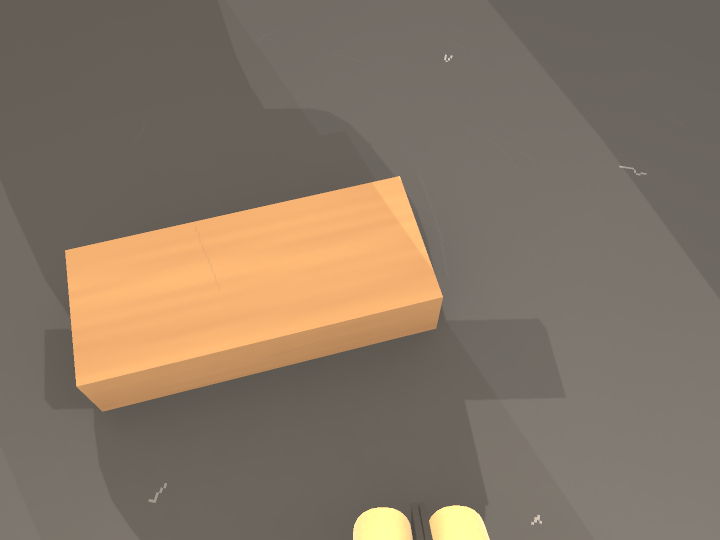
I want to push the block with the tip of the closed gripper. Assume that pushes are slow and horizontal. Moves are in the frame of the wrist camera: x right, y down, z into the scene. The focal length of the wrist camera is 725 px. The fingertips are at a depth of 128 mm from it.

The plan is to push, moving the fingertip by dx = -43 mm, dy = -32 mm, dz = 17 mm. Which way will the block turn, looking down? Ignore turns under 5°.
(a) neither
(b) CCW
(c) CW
c
